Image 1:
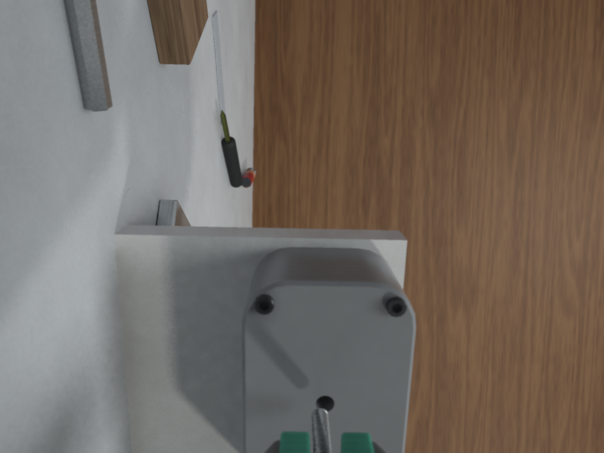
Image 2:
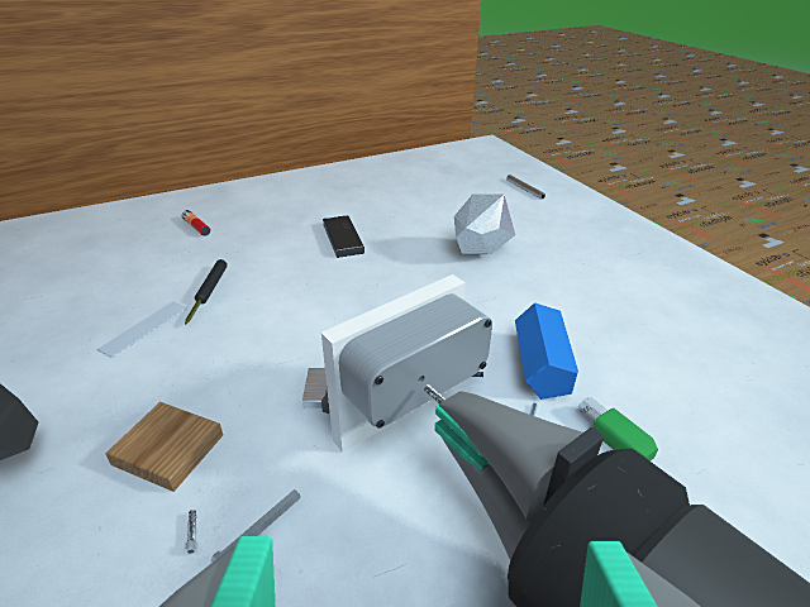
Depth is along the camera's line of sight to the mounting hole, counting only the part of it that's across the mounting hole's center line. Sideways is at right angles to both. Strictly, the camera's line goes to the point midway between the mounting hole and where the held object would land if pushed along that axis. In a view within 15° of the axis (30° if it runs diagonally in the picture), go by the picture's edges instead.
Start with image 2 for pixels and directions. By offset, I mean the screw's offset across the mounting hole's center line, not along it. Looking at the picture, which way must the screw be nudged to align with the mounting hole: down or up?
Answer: Up
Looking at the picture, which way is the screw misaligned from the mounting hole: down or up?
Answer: Down
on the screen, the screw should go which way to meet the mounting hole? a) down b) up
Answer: b
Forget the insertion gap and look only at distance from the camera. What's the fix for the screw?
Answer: Move it toward the camera.
